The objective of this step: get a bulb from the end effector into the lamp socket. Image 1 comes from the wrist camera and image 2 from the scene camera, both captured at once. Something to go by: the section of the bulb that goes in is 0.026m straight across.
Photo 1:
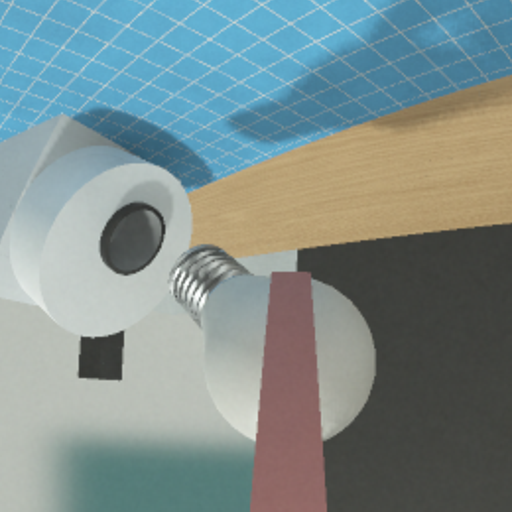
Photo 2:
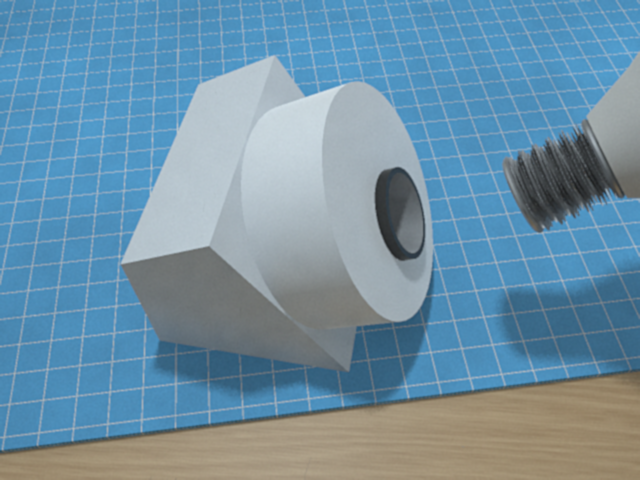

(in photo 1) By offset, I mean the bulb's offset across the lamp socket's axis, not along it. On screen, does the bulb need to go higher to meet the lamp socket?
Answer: No
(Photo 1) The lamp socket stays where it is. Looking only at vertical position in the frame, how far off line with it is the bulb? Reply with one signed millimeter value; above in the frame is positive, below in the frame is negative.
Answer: +2.1 mm
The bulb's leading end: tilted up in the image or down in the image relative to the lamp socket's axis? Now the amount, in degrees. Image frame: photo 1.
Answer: 8 deg up
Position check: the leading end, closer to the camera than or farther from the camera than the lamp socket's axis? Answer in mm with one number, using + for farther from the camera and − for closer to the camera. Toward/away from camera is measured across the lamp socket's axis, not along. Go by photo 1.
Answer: +0.5
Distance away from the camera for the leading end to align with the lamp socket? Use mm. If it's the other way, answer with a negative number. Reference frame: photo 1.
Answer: -0.5
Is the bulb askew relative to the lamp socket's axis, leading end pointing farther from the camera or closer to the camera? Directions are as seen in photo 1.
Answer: farther
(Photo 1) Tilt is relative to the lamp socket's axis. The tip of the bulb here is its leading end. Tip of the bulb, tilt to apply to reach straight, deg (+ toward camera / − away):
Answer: 12°
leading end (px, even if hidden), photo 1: (198, 273)
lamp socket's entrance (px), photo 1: (136, 240)
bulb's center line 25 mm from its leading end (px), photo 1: (233, 307)
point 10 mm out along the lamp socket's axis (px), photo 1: (150, 250)
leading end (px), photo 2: (520, 196)
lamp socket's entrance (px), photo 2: (406, 212)
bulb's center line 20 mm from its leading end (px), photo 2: (585, 166)
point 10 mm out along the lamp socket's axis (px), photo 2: (435, 207)
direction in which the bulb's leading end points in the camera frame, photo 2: [-0.80, 0.40, 0.44]
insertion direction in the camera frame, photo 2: [-0.85, 0.16, 0.51]
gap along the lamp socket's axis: 36.6 mm
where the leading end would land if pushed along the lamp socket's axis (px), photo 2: (409, 218)
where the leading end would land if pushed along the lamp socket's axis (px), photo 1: (139, 237)
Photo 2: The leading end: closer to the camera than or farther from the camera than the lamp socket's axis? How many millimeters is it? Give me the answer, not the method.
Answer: 1.0 mm farther
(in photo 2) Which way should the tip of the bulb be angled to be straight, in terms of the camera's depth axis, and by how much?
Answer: Away from the camera, 4°
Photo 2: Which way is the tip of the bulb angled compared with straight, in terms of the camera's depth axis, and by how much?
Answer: Toward the camera, 4°
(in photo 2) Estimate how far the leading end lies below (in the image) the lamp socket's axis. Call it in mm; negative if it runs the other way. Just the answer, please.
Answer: +1.9
